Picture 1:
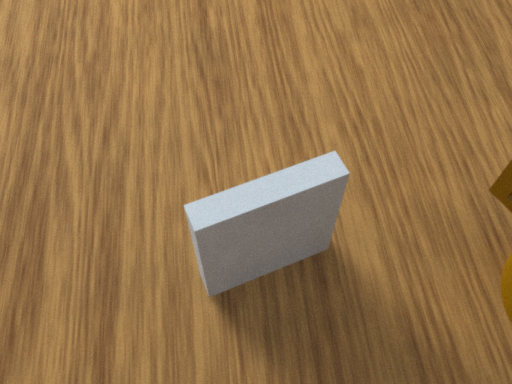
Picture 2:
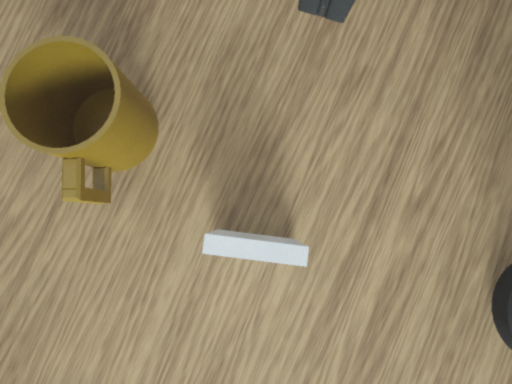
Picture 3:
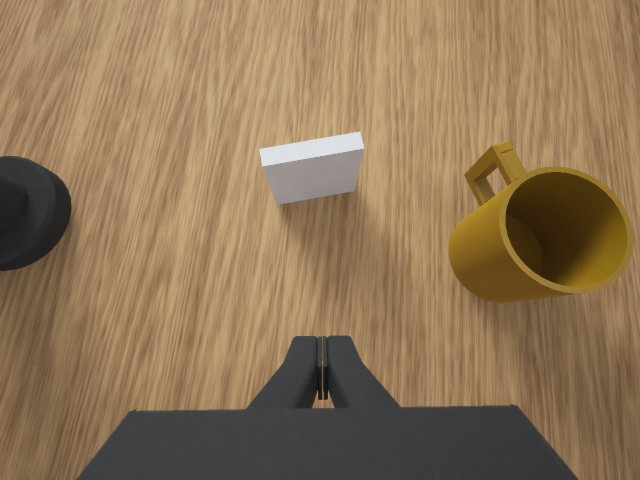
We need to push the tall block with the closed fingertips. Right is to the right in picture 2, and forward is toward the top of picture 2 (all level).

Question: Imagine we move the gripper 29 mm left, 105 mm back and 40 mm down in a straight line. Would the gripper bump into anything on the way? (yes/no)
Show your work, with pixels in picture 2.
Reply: Path of the gripper's tip: (322, 9) to (257, 240)
Height above the table: 133 mm to 93 mm
Nothing is in the way.
Answer: no
